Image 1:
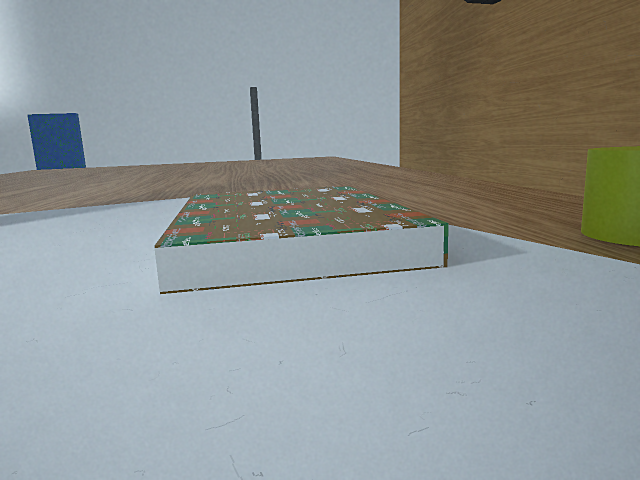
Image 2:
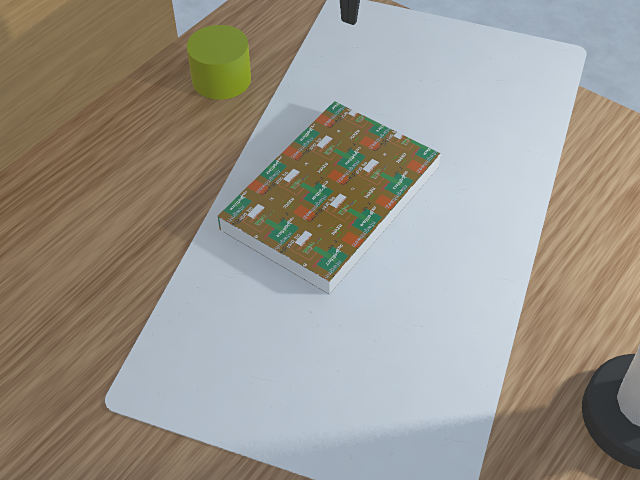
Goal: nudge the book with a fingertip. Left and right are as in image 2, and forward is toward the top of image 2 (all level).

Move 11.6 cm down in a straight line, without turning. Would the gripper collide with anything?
Yes.
